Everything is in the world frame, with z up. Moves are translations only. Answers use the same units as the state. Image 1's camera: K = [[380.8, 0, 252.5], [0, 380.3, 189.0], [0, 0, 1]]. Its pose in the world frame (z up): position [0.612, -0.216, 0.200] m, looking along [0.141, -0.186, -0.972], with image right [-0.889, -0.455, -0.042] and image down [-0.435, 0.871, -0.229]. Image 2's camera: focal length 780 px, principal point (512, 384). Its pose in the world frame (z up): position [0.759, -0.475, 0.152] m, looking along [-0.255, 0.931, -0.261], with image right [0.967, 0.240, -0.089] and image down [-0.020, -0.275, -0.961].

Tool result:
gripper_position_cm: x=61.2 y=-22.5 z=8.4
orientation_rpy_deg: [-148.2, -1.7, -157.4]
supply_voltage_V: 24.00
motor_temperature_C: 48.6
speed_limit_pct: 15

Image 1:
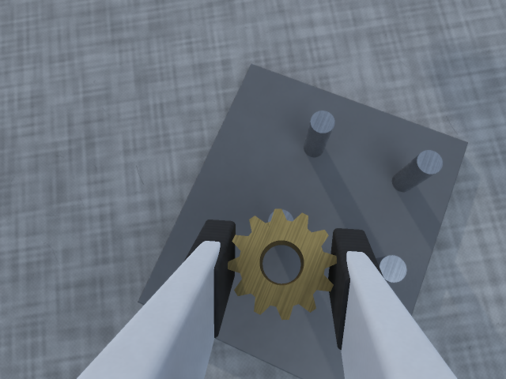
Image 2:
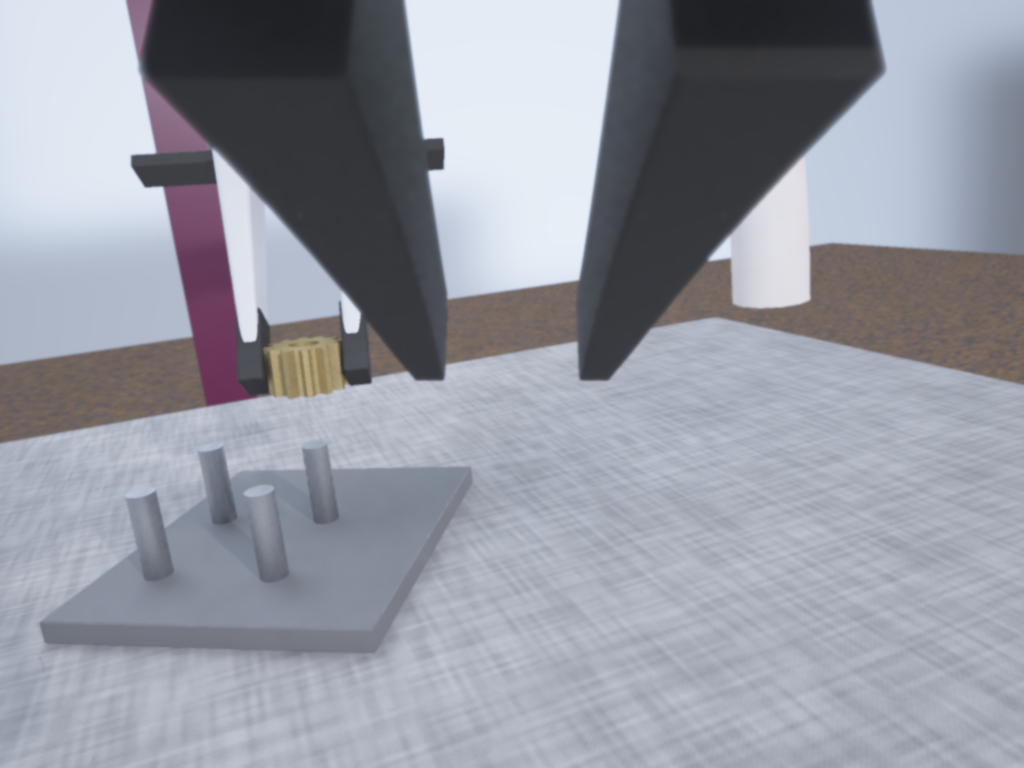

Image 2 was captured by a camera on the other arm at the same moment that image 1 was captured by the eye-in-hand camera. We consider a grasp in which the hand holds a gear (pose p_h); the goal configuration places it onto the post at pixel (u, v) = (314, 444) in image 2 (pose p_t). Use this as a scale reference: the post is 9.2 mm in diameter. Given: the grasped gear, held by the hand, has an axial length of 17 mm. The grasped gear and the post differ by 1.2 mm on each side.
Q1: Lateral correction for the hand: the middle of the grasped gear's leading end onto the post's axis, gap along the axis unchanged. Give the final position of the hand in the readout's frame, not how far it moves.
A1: x=61.9 y=-23.9 z=8.4

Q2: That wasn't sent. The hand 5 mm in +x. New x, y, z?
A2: x=61.7 y=-22.5 z=8.4
